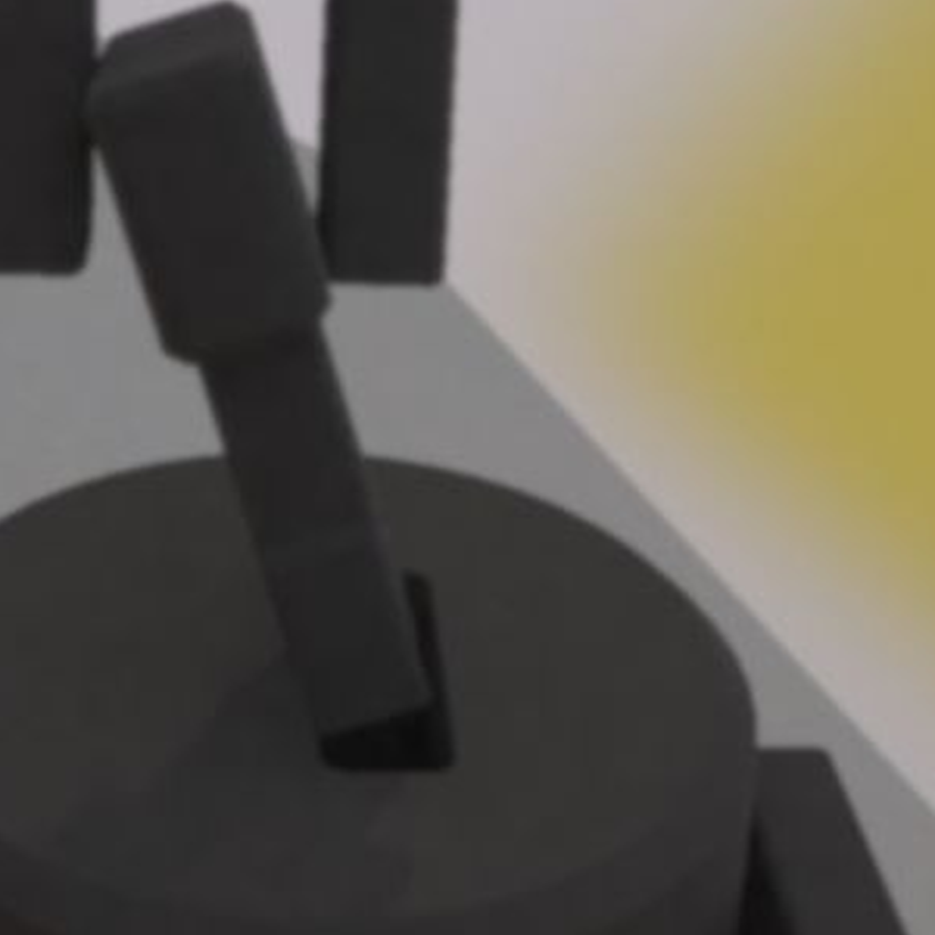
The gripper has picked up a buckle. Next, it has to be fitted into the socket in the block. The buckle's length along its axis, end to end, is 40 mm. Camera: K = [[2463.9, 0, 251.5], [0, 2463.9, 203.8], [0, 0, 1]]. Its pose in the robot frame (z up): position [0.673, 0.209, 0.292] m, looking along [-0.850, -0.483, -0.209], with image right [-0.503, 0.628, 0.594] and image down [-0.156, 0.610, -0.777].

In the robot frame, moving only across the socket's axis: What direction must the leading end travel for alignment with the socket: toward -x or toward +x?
-x
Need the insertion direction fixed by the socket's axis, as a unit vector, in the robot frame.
[-0.47, 0.36, -0.81]
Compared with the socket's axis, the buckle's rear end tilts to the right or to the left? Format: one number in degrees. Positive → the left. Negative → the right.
18.7
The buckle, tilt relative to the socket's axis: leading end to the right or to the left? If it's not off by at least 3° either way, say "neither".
right
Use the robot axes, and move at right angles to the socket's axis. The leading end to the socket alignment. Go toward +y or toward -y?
-y
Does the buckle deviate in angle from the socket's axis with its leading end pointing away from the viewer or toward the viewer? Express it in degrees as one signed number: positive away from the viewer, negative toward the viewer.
-9.5
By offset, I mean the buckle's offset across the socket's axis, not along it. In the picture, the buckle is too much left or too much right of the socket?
Too much left
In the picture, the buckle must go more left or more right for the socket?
More right
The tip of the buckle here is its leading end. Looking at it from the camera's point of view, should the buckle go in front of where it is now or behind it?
behind
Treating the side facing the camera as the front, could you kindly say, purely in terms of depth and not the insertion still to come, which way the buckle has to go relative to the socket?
Toward the back
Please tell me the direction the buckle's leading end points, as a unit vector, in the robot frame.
[-0.47, 0.66, -0.59]
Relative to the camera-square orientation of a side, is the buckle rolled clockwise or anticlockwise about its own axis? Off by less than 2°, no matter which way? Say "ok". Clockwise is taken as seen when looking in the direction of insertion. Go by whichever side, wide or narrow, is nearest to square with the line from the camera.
clockwise
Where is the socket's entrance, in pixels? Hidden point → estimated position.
[378, 664]
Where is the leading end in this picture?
[362, 656]
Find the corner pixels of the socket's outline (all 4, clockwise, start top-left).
[306, 569], [429, 571], [459, 773], [319, 772]
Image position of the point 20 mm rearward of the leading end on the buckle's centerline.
[268, 360]
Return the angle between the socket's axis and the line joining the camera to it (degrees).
56.6
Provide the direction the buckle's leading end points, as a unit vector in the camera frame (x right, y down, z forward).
[0.29, 0.93, 0.20]
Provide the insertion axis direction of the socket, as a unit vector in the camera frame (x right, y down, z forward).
[-0.02, 0.92, 0.39]
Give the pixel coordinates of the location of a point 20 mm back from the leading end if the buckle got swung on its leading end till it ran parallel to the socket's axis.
[374, 369]
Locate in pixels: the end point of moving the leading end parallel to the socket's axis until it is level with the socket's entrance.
[359, 706]
